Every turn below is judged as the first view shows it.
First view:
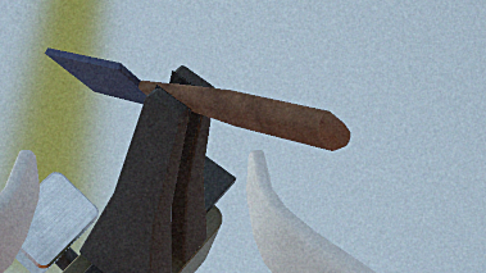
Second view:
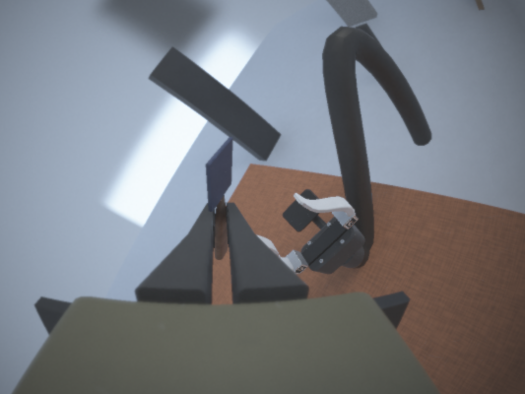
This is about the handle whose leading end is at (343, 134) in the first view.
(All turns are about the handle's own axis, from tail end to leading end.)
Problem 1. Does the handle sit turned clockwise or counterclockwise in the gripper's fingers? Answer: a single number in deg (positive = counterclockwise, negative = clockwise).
27.1
